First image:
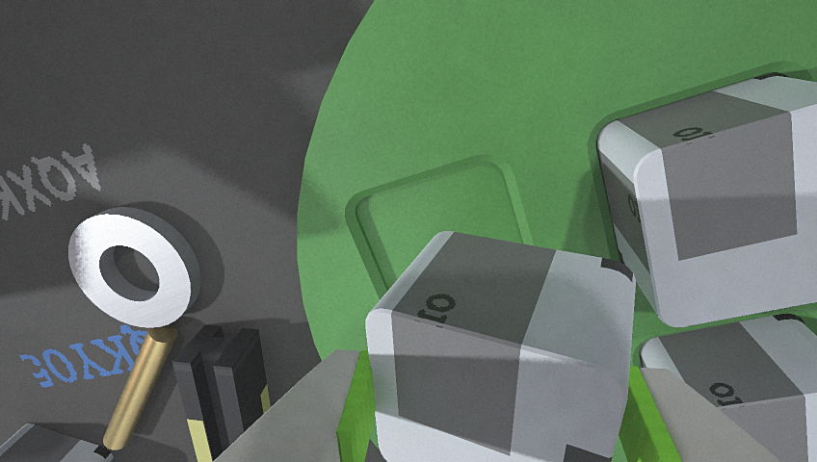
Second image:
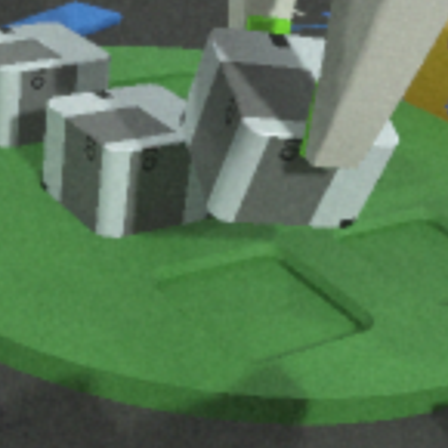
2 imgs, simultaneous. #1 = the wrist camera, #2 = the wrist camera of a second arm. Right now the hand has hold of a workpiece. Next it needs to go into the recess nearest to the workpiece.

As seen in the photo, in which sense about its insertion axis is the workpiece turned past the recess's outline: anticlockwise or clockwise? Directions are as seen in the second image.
clockwise

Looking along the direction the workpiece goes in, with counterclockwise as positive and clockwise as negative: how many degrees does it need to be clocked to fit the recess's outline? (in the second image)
19°

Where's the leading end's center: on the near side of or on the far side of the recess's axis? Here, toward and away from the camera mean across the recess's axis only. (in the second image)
far side

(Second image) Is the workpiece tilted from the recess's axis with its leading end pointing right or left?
left

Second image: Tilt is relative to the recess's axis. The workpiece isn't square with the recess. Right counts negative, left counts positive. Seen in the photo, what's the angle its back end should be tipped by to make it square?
11°

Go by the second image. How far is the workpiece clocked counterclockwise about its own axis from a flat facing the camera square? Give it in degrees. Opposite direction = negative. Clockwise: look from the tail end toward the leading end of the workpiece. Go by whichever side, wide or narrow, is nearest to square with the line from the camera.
31

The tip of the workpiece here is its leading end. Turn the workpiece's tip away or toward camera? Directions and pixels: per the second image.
toward

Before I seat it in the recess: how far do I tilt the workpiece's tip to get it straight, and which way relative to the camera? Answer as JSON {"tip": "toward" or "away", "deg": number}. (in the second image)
{"tip": "toward", "deg": 15}
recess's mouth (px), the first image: (444, 251)
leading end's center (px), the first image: (518, 324)
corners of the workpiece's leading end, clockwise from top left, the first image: (430, 226), (640, 263), (604, 419), (433, 366)
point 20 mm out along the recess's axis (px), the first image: (438, 298)
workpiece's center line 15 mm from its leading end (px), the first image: (495, 382)
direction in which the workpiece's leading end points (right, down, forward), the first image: [0.43, -0.45, 0.78]
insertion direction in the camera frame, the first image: [0.14, -0.41, 0.90]
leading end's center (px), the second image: (266, 169)
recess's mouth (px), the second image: (261, 298)
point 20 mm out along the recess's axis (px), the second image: (276, 216)
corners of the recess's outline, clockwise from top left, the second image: (150, 275), (274, 245), (373, 322), (246, 360)
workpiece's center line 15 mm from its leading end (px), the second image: (288, 117)
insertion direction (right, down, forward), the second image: [-0.07, 0.77, 0.64]
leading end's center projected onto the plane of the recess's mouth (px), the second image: (249, 262)
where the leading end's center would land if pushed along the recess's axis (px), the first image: (509, 263)
